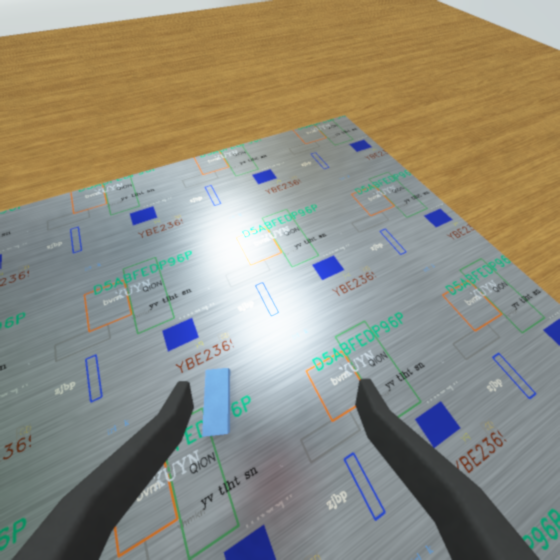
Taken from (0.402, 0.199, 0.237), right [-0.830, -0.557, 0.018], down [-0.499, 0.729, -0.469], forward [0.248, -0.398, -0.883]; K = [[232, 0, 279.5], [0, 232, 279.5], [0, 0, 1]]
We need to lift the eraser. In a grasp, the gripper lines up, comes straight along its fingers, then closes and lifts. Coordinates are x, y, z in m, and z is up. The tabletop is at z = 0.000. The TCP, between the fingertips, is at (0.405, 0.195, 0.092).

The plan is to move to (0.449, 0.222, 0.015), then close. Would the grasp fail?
No.

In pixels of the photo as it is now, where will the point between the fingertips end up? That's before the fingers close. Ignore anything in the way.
(215, 393)

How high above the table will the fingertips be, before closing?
0.015 m

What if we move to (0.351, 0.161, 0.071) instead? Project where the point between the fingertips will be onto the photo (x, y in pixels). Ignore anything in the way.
(374, 397)

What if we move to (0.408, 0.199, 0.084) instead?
(267, 396)
